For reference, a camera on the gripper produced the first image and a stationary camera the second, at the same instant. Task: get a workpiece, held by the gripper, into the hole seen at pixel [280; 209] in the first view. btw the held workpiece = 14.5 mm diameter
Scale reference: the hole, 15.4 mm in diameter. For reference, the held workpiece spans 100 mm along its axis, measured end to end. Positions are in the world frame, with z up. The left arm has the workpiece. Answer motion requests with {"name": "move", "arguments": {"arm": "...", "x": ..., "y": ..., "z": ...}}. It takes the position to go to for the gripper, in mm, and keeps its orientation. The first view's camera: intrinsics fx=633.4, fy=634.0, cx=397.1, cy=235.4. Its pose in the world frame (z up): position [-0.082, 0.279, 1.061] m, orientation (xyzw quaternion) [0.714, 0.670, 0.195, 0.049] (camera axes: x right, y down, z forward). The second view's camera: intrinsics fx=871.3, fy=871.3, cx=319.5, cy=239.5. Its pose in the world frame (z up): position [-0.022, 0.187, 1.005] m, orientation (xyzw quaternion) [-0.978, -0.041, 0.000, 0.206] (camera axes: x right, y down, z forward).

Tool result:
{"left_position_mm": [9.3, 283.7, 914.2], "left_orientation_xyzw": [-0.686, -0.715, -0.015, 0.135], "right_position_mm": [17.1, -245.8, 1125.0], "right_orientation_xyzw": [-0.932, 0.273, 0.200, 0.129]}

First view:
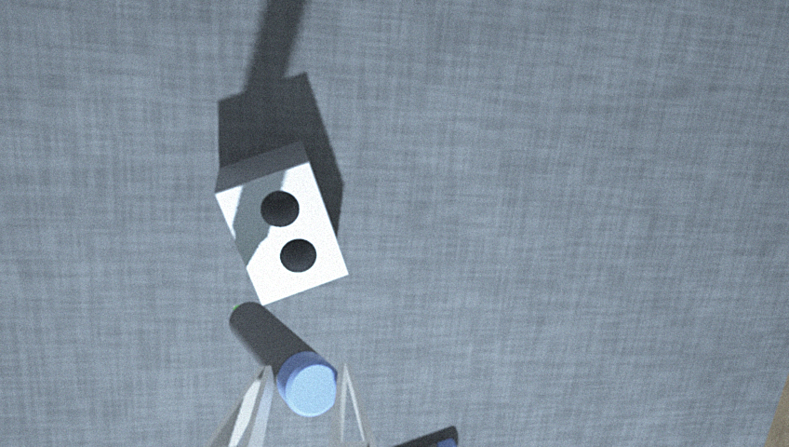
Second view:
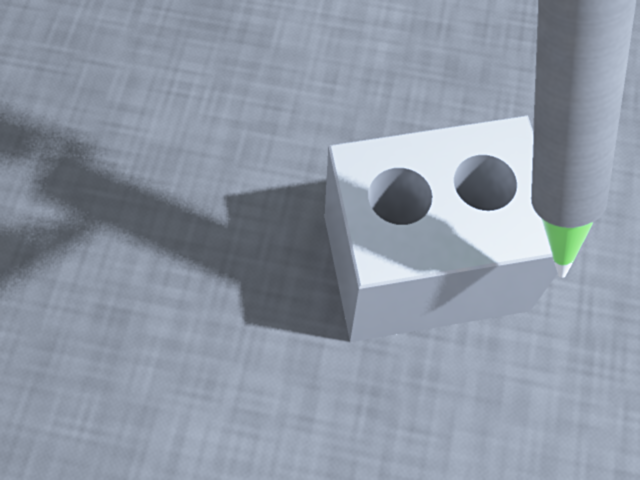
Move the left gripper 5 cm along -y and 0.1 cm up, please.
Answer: {"name": "move", "arguments": {"arm": "left", "x": 9.3, "y": 233.7, "z": 915.2}}
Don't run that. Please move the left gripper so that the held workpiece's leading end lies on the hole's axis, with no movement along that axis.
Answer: {"name": "move", "arguments": {"arm": "left", "x": -26.0, "y": 304.7, "z": 914.2}}
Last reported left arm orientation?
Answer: [-0.686, -0.715, -0.015, 0.135]
